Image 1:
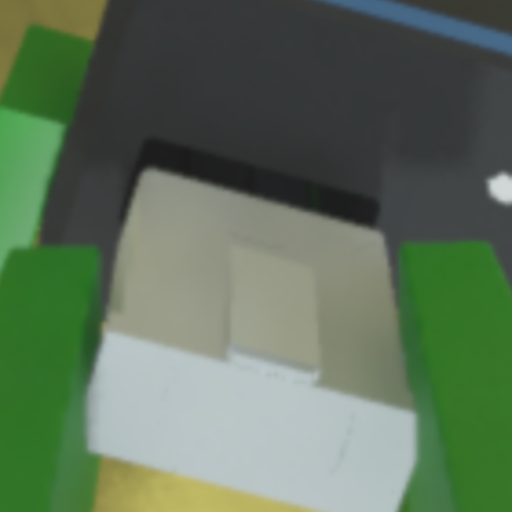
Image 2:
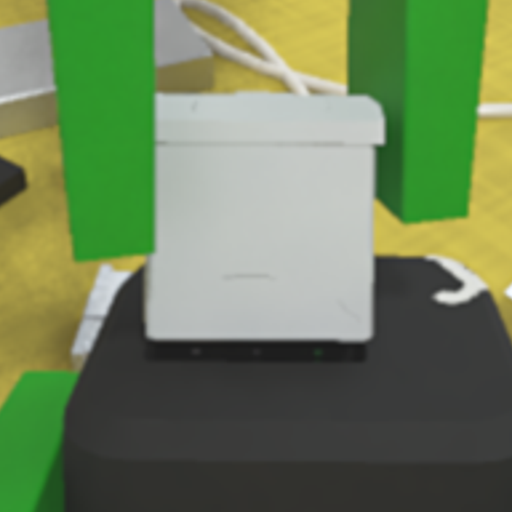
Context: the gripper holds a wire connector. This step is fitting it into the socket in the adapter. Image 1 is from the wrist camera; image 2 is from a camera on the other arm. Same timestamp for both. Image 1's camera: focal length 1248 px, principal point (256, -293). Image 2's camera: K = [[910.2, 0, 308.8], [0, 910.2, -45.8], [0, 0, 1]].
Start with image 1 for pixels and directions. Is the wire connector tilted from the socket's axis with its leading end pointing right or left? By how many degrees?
0°
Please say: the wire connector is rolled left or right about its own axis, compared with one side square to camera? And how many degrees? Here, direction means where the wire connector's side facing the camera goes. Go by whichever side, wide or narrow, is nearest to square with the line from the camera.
17° right
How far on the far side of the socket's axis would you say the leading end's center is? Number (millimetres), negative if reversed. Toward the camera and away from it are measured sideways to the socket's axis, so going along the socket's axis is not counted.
1.2
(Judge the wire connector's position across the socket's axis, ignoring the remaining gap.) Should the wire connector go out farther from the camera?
No
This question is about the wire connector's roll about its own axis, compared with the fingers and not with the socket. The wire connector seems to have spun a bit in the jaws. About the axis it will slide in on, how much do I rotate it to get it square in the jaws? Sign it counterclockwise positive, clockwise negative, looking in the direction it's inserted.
17°
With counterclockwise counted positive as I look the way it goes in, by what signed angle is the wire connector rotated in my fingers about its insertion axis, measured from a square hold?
-17°
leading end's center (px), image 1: (250, 243)
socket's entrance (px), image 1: (249, 212)
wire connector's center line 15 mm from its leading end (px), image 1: (250, 369)
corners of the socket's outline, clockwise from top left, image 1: (144, 134), (383, 200), (352, 289), (116, 224)
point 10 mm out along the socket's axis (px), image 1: (249, 287)
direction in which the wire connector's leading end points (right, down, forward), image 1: [0.00, -0.18, 0.98]
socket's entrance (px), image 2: (257, 337)
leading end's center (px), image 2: (260, 318)
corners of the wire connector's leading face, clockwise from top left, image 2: (159, 296), (366, 298), (372, 342), (144, 341)
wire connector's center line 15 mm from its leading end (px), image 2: (261, 168)
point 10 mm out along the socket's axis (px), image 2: (257, 239)
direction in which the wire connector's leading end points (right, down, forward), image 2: [-0.01, 0.99, 0.11]
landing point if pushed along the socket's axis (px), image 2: (260, 343)
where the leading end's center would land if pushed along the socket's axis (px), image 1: (250, 225)
